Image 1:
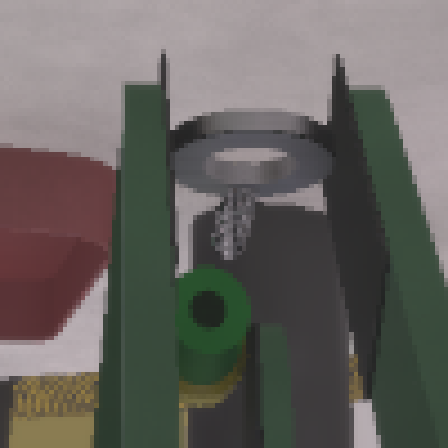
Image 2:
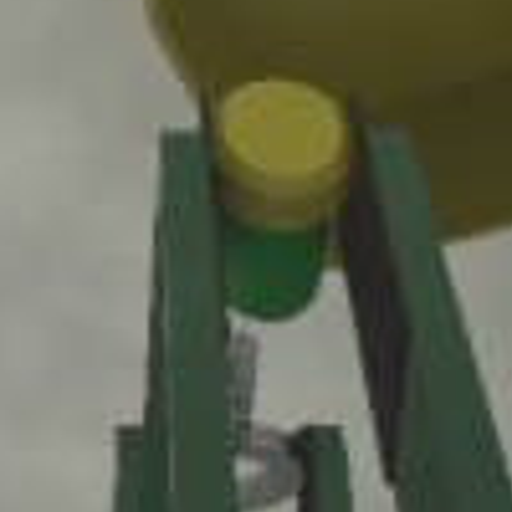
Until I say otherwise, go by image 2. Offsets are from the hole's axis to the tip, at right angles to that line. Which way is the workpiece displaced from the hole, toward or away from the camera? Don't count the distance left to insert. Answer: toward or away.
away

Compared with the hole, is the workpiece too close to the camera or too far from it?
Too far

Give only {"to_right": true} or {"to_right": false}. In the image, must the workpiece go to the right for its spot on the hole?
{"to_right": true}

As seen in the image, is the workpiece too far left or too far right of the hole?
Too far left
